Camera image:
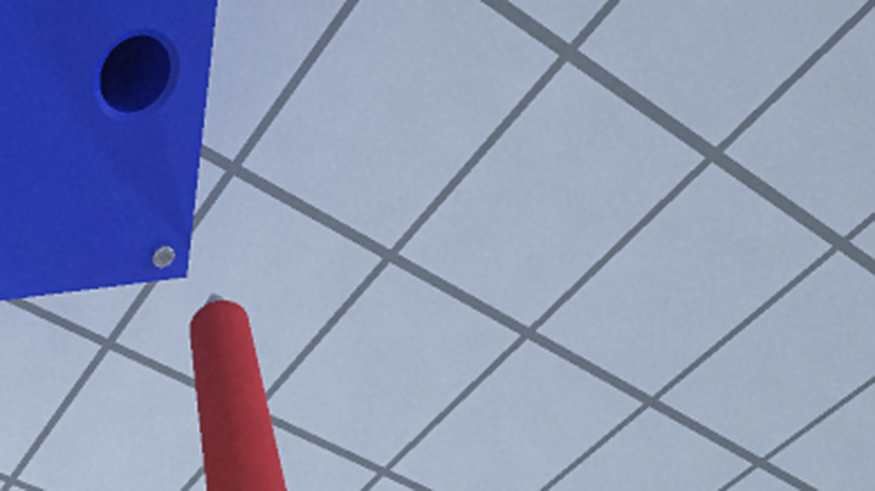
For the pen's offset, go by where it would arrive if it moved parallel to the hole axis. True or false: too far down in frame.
True
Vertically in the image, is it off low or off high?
Low
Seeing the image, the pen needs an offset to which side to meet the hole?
The left
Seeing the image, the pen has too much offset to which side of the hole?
The right
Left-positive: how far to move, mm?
22.2 mm
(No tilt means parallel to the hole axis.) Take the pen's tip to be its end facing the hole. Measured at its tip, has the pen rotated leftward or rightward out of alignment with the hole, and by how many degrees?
Rightward, 13.0°
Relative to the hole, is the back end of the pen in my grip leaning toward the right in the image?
No
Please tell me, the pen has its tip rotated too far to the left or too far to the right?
Too far to the right.
